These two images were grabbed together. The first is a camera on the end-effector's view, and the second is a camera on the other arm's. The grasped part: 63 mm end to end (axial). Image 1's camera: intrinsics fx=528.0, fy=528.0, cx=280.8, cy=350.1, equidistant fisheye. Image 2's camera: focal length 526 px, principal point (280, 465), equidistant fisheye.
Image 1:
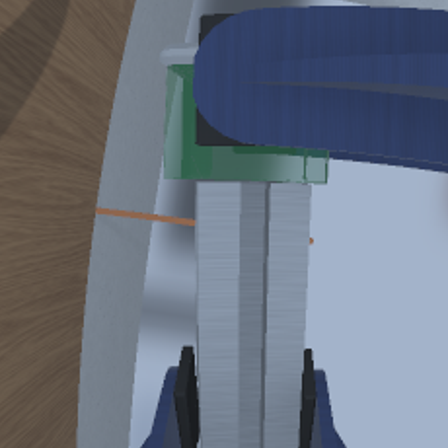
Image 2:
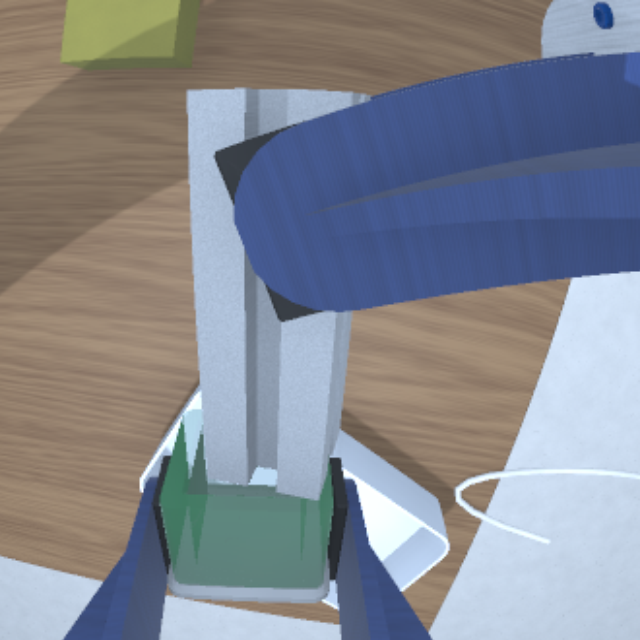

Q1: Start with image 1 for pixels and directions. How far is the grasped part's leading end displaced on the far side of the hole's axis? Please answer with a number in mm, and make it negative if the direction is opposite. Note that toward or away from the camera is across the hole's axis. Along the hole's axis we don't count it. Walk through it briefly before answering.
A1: Image 1: tip at (248, 181), hole at (252, 179)
Image 2: tip at (277, 454), hole at (250, 454)
Let g be the gap along the axis, d the offset away from image 1's camera, and s the offset to the right in image 1
s ≈ -0.7 mm
In image 1 it looks 0.3 mm out along the axis: 1.0 g - 0.01 d = 0.3
In image 2 it looks 5.0 mm across the axis (right is positive): -0.98 d - 0.19 s = 5.0
Solving: g = 0.3 mm, d = -5.0 mm
Final answer: -5.0
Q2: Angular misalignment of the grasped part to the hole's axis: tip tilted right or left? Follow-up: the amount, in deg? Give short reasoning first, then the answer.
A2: Tip at (248, 181)
50 mm back along its center line: (245, 418)
If it were straight, that would be at (242, 418)
The difference has a component of 3.3 px right
At about 4.59 px/mm, that's 3.3 / 4.59 = 0.7 mm
Its rear end leans asin(0.7 / 50) = 1° that way, so its tip points left
Final answer: left, 1°
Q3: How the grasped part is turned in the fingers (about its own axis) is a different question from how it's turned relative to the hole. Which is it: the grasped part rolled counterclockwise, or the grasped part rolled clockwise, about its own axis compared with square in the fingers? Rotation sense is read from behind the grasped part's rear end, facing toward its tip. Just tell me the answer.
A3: clockwise
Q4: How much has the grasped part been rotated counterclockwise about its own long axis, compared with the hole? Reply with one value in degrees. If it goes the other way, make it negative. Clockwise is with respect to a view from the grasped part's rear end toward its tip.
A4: -14
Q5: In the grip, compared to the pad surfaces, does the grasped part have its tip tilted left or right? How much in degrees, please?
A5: 0°
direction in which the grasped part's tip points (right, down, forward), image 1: [0.03, -0.95, -0.33]
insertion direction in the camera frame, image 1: [0.05, -0.94, -0.33]
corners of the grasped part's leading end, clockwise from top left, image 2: (242, 415), (339, 432), (318, 500), (207, 478)
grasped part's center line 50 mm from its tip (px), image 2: (285, 176)
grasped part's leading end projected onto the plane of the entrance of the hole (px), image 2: (277, 455)
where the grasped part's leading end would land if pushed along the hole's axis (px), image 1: (248, 179)
